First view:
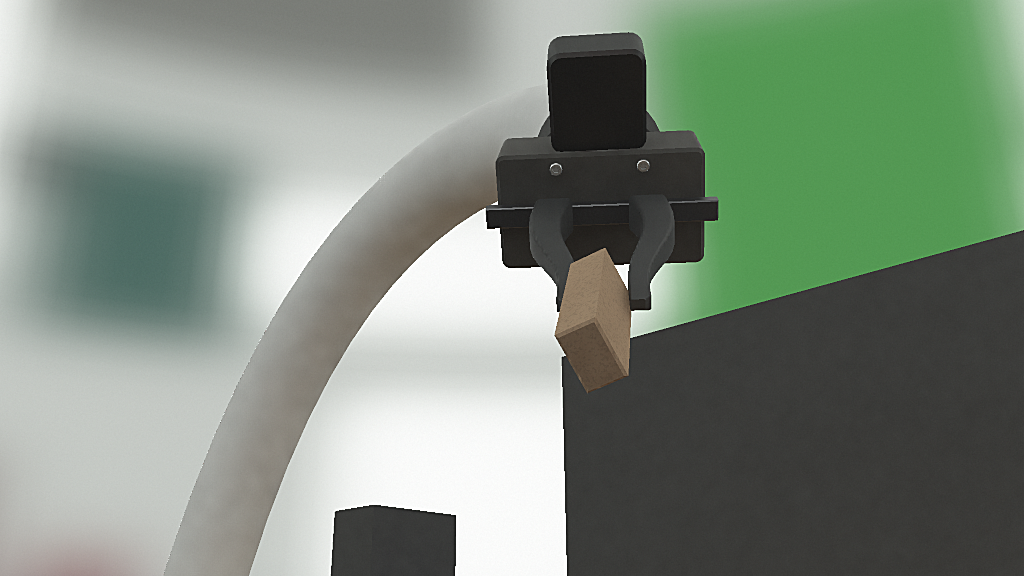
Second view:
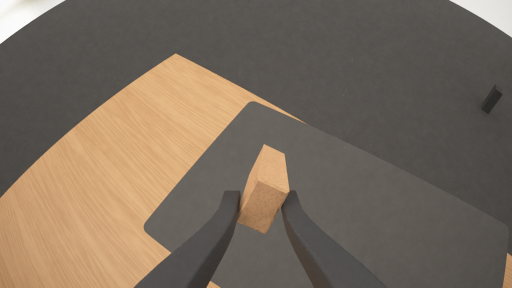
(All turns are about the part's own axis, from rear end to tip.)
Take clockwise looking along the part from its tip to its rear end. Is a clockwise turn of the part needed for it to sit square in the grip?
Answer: Yes
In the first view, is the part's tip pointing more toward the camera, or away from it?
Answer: Toward
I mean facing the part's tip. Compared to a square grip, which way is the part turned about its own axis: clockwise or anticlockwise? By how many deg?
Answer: 25° anticlockwise
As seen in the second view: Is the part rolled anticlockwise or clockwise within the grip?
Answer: Clockwise
